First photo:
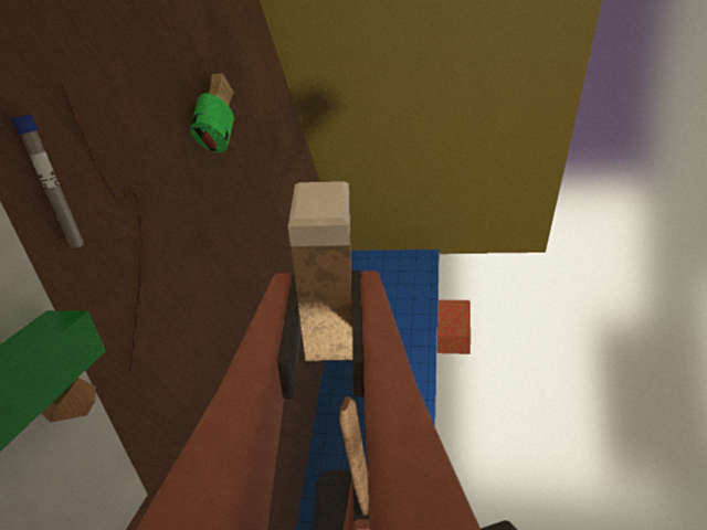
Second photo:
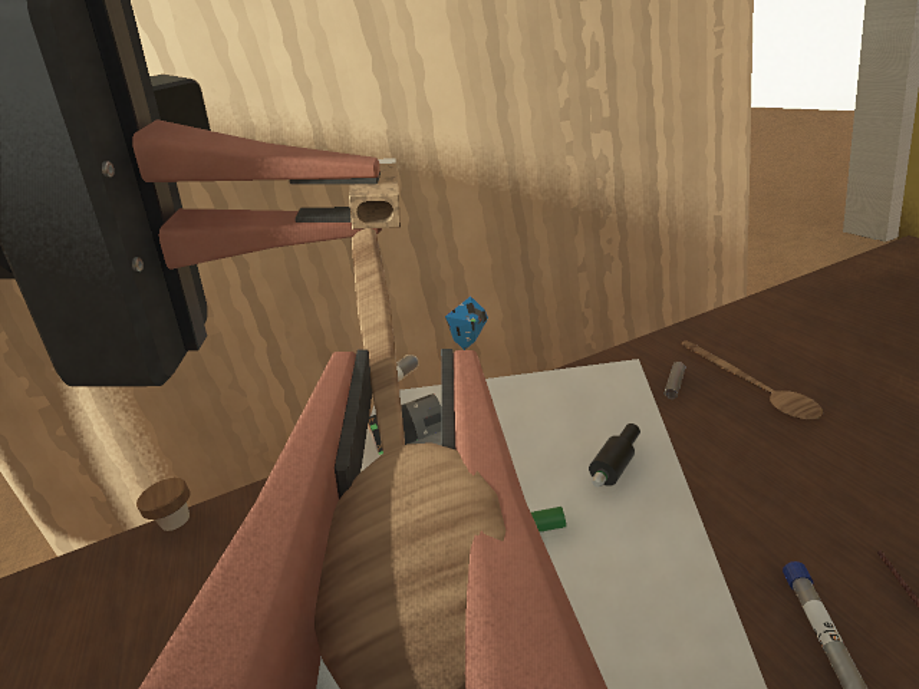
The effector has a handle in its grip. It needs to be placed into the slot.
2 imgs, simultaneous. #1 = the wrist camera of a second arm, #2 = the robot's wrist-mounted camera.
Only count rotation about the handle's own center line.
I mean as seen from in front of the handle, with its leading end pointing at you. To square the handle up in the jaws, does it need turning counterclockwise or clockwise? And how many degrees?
counterclockwise, 22°
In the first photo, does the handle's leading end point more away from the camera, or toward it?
toward
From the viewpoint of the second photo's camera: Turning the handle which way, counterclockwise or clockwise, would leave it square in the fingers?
clockwise
